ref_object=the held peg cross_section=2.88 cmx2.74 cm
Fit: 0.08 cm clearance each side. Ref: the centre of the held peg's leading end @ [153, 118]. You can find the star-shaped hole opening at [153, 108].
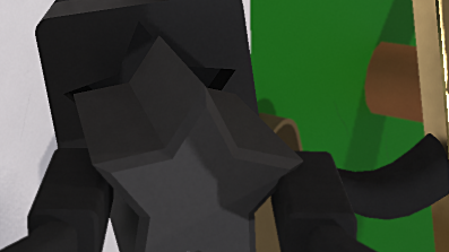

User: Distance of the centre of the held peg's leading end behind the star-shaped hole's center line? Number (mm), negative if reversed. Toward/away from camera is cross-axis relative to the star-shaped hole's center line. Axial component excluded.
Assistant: -0.1
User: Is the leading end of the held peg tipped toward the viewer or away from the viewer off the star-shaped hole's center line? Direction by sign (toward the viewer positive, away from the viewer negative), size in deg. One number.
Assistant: -6
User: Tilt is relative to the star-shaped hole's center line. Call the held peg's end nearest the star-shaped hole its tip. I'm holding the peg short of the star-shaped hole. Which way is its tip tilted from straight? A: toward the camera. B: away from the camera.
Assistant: B
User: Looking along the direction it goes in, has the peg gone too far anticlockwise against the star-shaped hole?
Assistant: No
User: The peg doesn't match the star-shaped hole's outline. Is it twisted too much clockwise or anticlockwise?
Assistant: clockwise
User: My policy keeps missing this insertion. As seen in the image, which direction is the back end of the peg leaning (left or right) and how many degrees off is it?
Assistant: Right, 12 degrees
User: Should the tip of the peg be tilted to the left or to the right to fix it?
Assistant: The tip should be tilted to the right.
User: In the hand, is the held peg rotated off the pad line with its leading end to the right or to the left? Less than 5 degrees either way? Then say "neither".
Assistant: left
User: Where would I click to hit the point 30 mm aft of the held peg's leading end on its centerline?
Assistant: [188, 179]
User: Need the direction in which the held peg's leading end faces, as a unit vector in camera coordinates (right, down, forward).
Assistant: [-0.20, -0.14, 0.97]
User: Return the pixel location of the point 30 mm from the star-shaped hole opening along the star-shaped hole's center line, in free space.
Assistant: [143, 181]
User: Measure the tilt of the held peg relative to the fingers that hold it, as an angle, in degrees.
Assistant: 13 degrees
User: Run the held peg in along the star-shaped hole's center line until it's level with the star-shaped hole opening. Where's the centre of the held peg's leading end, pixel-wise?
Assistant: [155, 108]
